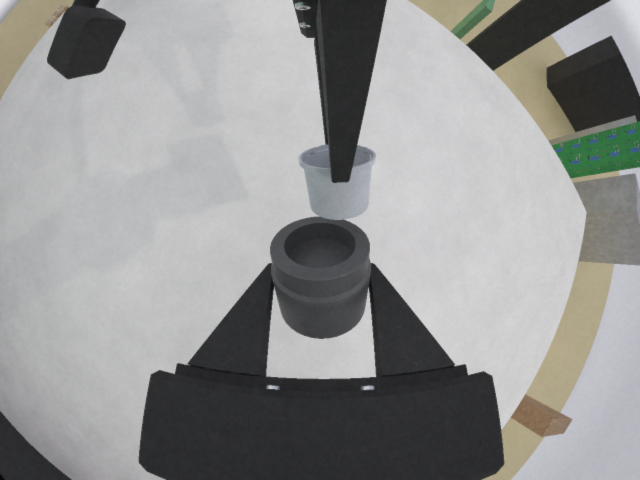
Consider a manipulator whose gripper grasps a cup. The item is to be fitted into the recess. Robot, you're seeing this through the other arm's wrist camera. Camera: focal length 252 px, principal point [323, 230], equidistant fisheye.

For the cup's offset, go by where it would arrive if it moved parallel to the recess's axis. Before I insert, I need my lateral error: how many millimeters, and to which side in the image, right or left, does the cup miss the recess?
9 mm, right
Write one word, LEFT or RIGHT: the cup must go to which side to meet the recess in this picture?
LEFT
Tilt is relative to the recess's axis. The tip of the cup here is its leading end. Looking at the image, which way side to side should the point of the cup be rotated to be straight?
Left
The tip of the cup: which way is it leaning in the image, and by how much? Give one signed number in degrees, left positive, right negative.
-2°
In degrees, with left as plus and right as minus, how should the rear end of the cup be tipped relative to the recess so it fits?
-2°
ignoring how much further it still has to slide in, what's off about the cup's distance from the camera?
it's too far
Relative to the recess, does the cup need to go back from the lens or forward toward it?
Forward toward the lens, 15 mm.
